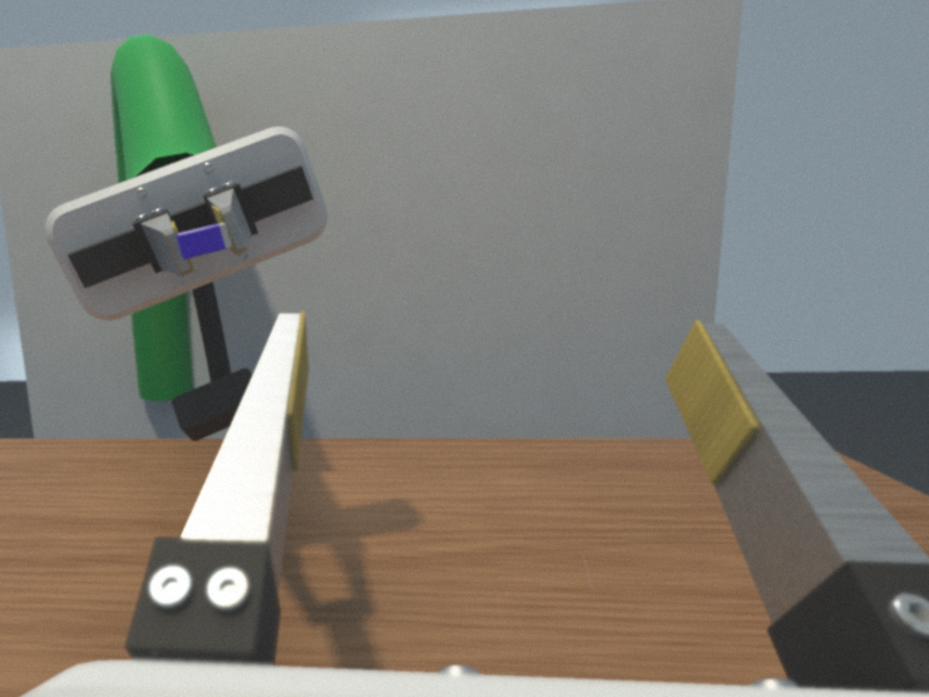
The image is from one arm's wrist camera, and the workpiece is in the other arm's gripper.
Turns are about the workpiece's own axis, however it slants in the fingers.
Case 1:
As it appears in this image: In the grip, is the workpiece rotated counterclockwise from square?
no
